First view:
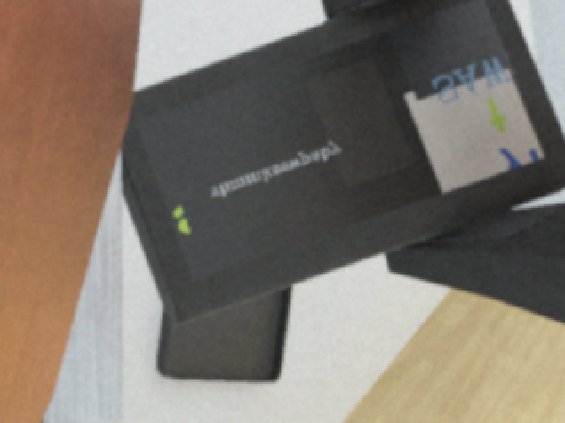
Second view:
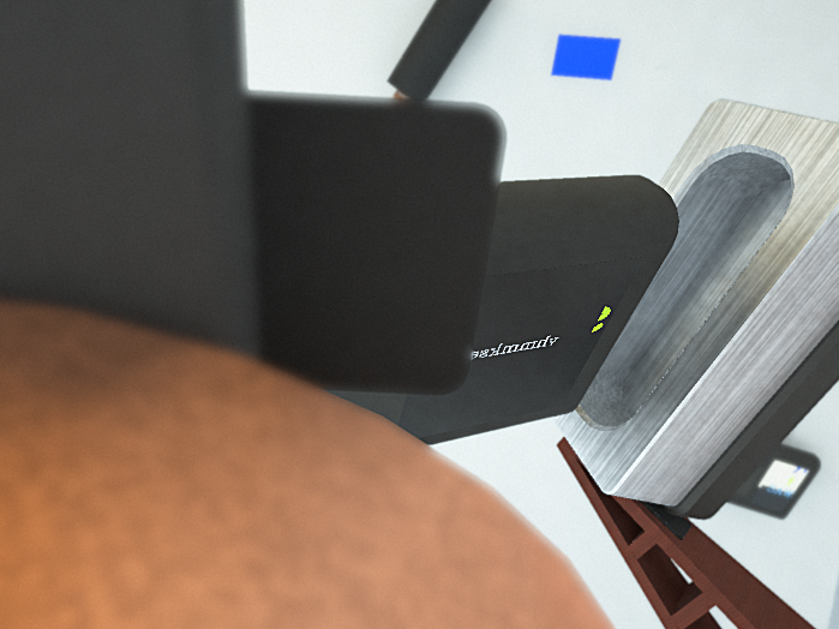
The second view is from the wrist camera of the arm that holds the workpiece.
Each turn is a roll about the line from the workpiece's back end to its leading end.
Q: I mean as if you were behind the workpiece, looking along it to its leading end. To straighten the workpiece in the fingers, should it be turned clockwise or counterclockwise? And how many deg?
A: Counterclockwise, 14°
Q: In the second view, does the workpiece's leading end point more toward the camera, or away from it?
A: Away
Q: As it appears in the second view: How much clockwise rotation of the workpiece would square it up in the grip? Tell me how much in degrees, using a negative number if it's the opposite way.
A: -14
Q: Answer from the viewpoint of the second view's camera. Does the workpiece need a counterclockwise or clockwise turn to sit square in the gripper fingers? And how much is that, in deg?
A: Counterclockwise, 14°
